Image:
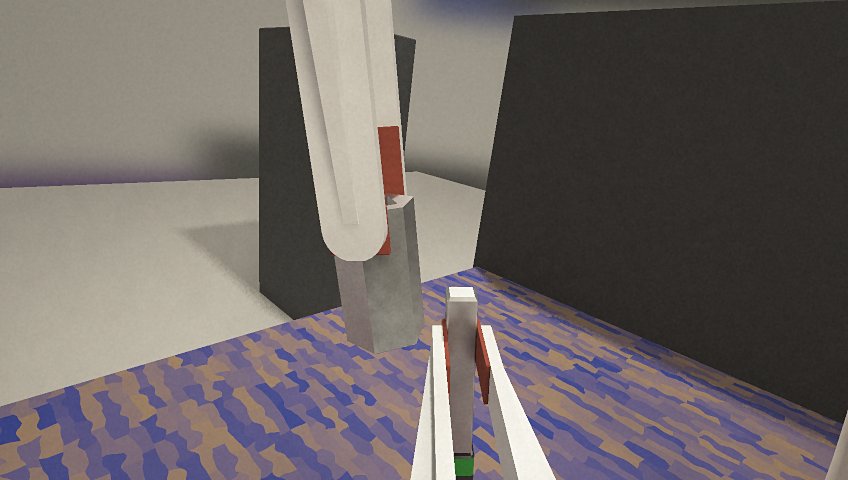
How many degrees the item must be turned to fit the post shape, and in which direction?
18° clockwise
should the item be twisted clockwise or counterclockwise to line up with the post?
clockwise
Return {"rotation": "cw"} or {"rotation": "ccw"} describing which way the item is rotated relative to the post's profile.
{"rotation": "ccw"}
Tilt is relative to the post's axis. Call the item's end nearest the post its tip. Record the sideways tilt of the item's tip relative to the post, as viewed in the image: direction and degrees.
Right, 5°
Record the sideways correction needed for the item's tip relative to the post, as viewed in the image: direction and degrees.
Left, 5°
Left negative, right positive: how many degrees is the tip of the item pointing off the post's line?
5°
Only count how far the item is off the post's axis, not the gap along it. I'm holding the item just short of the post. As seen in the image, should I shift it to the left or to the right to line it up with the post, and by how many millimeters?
To the right, 20.8 mm
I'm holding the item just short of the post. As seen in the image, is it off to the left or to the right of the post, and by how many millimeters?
To the left, 20.8 mm
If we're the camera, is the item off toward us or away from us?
toward us
